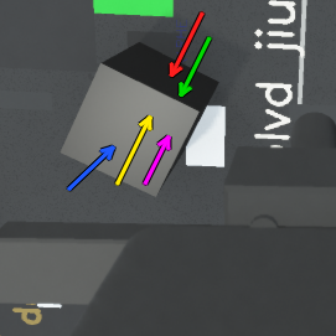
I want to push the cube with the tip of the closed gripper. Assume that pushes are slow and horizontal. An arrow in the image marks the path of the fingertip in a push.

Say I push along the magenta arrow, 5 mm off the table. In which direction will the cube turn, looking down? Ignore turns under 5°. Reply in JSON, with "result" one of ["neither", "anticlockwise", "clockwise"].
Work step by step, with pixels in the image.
The push goes from (145, 183) to (168, 137).
In the image, it goes mostly up.
The center of mass is at (147, 114). Projected to the push's height, it's at (159, 101).
The push's line passes right of the center of mass.
Pushing up, right of the center of mass, turns it counterclockwise.
Answer: {"result": "anticlockwise"}
